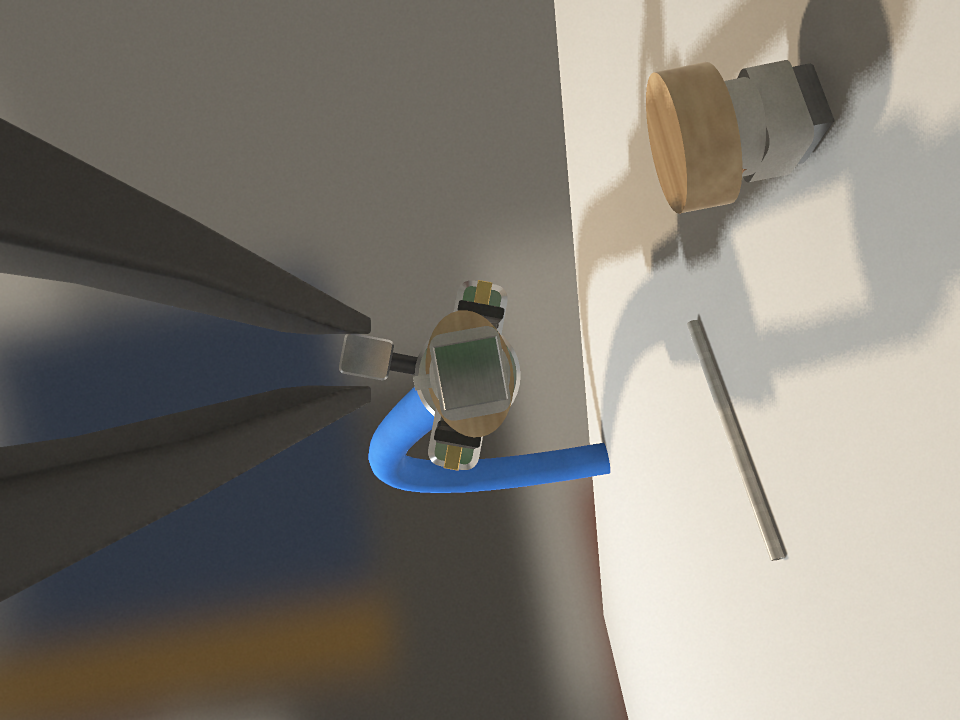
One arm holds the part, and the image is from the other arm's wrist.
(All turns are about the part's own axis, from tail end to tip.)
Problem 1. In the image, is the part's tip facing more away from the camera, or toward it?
toward
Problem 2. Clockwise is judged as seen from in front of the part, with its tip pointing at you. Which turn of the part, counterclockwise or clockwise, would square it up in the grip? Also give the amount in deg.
20.6 deg clockwise
